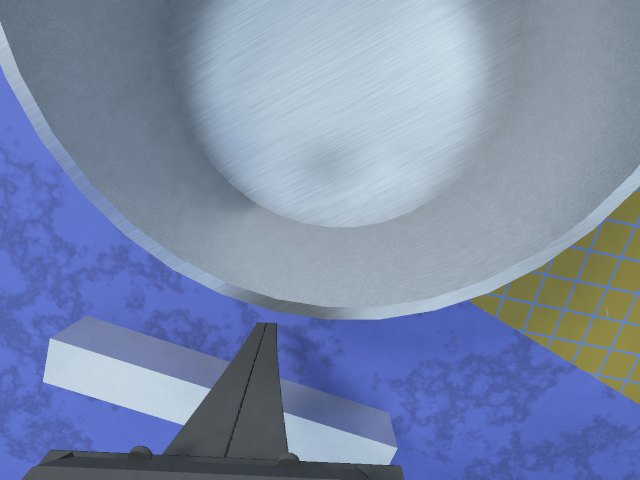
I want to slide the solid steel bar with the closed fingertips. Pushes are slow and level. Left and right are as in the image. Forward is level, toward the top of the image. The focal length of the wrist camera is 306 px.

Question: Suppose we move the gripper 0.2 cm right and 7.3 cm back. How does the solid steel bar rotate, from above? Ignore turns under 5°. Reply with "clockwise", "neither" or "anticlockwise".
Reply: clockwise

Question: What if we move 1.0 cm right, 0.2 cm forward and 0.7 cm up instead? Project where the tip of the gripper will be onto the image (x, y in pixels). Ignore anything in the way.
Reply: (287, 331)
